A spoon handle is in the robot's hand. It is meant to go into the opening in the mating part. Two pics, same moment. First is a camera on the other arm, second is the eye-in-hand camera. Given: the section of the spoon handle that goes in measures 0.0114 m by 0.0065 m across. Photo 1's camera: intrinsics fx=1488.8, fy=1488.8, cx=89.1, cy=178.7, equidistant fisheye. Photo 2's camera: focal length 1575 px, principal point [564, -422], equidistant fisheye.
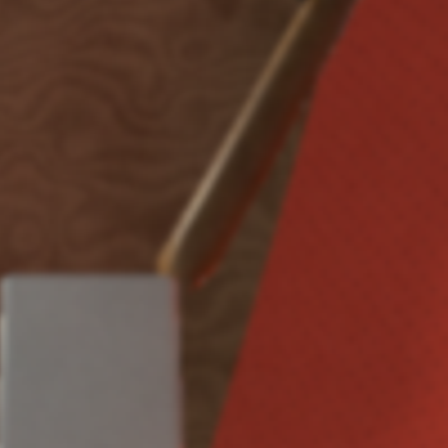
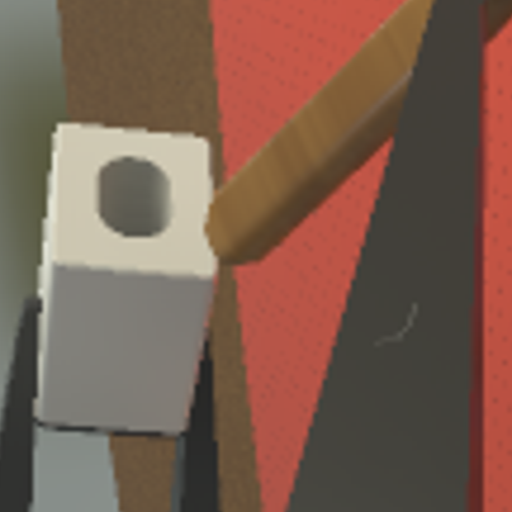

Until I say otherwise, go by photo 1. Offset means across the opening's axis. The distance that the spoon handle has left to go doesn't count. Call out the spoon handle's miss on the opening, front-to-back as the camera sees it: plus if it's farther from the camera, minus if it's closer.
-8.0 mm
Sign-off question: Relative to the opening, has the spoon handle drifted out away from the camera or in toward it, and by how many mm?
In toward the camera, 8.0 mm
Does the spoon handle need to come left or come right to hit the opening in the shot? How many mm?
Left, 11.1 mm
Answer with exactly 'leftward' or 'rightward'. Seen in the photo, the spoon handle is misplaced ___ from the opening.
rightward
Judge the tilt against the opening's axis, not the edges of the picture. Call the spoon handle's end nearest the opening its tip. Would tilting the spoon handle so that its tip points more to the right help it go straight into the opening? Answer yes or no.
yes
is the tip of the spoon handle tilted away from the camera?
no
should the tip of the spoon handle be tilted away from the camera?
yes
